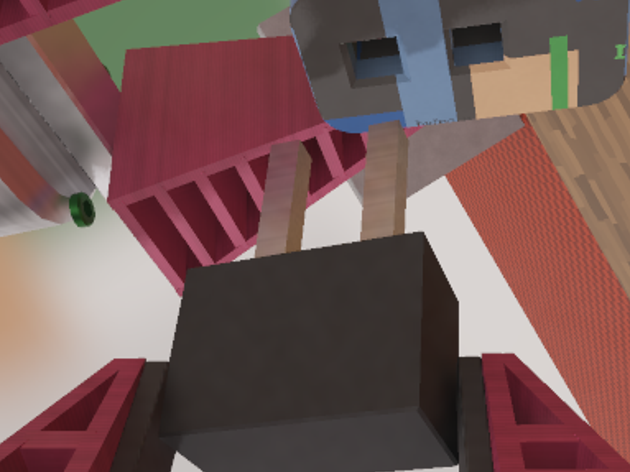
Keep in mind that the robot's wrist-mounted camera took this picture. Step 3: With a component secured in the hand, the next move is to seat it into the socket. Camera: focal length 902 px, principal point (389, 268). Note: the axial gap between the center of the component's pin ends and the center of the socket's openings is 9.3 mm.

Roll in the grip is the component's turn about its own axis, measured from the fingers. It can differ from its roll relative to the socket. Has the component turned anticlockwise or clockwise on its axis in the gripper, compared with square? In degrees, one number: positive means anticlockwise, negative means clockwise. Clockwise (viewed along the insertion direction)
17
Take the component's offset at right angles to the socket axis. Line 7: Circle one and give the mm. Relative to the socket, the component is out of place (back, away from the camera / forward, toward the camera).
Back, away from the camera, 4.7 mm
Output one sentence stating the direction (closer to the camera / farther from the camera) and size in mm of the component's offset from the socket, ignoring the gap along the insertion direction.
The component is 4.7 mm farther from the camera.
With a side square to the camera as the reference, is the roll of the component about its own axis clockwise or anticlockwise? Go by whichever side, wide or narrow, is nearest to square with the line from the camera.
Anticlockwise
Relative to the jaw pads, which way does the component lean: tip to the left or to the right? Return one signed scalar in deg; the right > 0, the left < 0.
3
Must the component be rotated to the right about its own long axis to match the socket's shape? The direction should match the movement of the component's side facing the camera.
Yes
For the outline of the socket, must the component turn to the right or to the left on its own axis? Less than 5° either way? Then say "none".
Right
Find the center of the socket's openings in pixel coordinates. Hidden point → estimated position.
(426, 56)
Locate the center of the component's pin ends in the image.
(339, 142)
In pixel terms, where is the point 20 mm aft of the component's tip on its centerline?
(325, 288)
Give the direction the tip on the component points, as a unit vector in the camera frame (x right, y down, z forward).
[0.04, -0.83, 0.56]
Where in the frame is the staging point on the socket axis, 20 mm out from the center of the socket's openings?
(431, 189)
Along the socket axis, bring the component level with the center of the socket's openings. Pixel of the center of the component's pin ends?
(341, 85)
